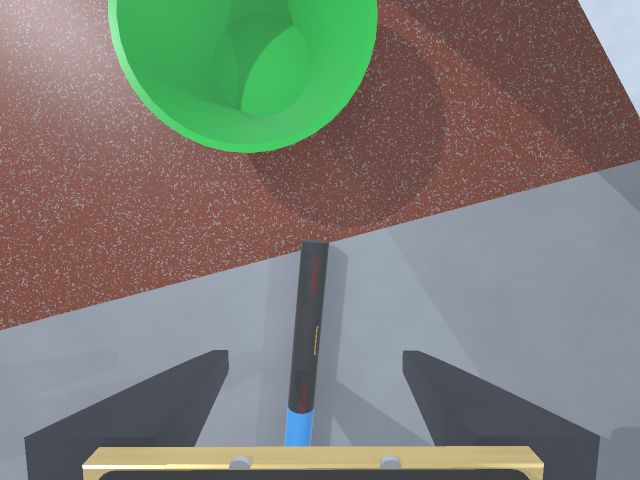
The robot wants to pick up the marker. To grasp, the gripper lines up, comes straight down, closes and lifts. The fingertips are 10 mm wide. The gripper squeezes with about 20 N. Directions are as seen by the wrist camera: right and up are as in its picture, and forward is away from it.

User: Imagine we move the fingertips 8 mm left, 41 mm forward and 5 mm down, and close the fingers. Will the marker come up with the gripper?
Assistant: Yes.
